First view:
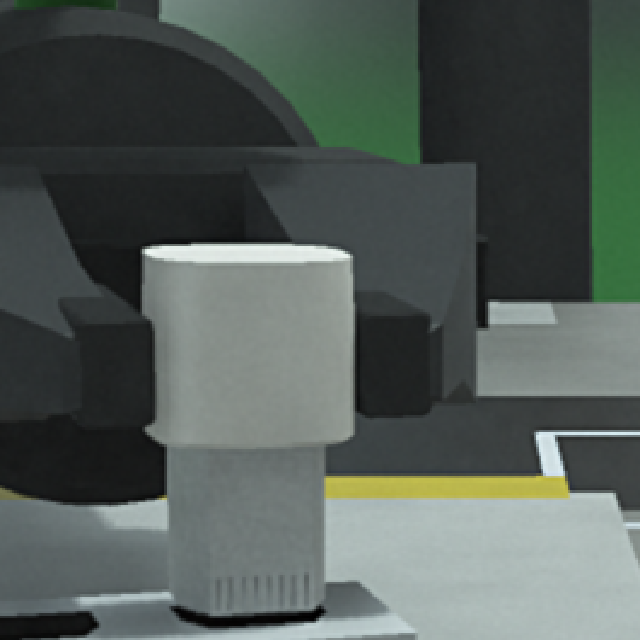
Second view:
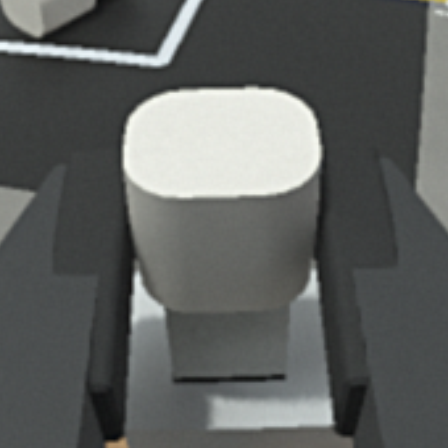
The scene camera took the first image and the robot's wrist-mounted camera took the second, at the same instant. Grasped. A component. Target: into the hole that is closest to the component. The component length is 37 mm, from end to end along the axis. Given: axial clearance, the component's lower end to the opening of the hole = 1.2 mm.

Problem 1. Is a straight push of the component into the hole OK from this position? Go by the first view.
Yes. It's lined up and straight, so slide it straight in.

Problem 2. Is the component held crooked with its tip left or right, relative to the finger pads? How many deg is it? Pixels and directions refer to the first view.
1° left
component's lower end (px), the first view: (251, 602)
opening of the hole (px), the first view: (252, 613)
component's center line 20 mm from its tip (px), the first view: (249, 413)
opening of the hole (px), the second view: (228, 344)
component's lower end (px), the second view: (228, 340)
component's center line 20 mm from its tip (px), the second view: (225, 244)
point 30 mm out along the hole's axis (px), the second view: (224, 191)
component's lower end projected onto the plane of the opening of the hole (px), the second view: (229, 345)
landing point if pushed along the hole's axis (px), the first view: (251, 613)
